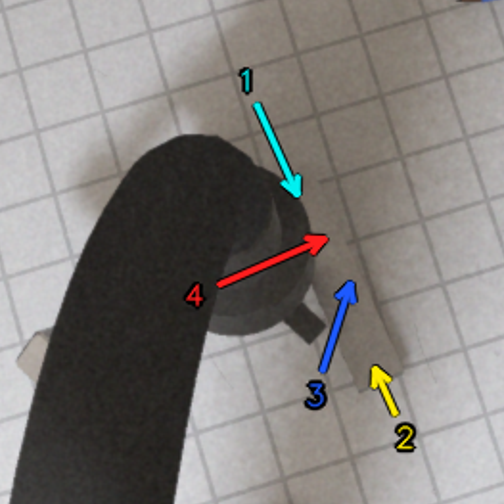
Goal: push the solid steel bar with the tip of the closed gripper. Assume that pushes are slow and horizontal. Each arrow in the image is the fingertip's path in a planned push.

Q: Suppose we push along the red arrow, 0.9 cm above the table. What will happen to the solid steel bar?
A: It slides, and turns clockwise by about 25° (seen from above).
